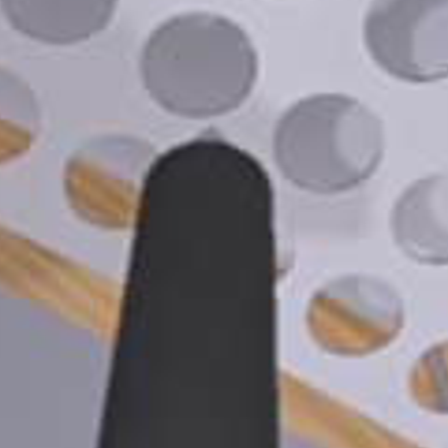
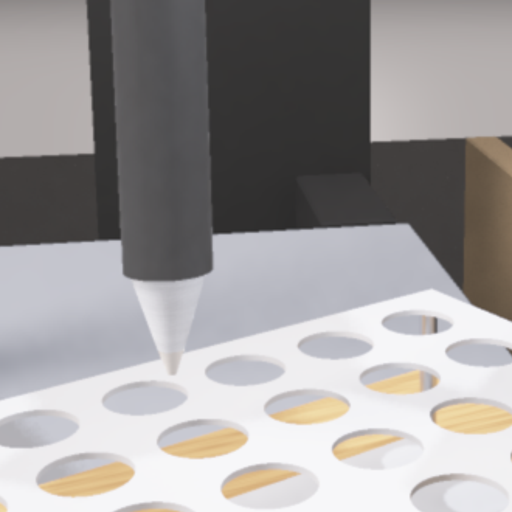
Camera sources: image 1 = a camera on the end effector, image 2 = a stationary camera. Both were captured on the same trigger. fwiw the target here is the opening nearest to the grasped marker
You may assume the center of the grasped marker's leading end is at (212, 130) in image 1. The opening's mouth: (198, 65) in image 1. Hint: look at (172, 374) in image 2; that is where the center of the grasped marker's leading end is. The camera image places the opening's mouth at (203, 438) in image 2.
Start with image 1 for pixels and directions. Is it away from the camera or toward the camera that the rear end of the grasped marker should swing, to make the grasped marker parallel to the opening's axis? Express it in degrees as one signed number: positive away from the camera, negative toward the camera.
-2
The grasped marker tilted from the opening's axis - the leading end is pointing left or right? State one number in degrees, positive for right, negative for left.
4
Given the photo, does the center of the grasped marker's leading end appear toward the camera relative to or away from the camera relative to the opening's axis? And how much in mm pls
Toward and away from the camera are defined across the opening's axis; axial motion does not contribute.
6 mm away
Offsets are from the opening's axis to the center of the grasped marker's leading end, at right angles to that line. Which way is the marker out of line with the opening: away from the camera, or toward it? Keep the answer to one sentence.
It is out of line away from the camera.
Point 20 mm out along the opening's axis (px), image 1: (201, 109)
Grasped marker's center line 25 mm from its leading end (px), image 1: (206, 207)
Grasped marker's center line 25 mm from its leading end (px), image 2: (167, 258)
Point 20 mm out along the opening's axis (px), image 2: (200, 349)
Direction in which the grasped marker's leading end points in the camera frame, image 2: [0.01, 0.99, 0.16]
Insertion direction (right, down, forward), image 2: [-0.01, 0.97, 0.23]
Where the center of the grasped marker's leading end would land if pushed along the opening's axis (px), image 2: (174, 437)
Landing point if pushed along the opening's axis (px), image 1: (209, 97)
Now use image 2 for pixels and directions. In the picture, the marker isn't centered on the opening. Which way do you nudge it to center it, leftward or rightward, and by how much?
Rightward, 6 mm
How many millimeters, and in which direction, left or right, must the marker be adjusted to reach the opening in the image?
6 mm, right
